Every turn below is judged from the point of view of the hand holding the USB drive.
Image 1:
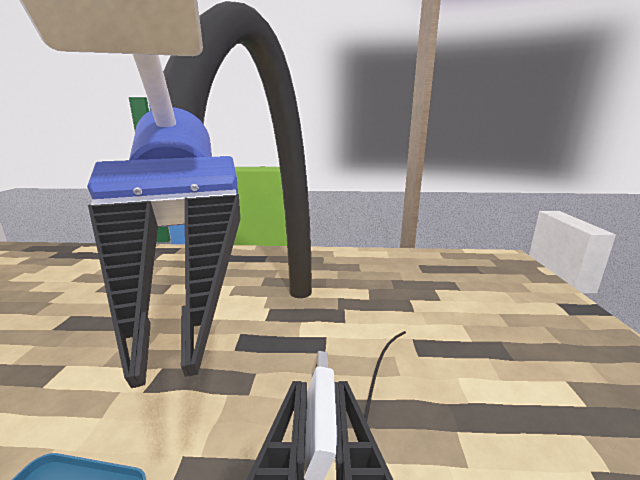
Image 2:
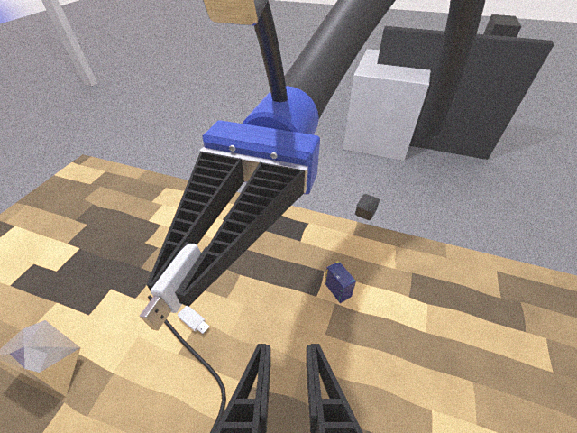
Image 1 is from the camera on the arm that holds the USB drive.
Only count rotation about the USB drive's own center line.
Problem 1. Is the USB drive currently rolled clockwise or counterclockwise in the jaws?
clockwise

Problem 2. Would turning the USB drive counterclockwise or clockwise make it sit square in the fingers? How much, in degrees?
counterclockwise, 16 degrees
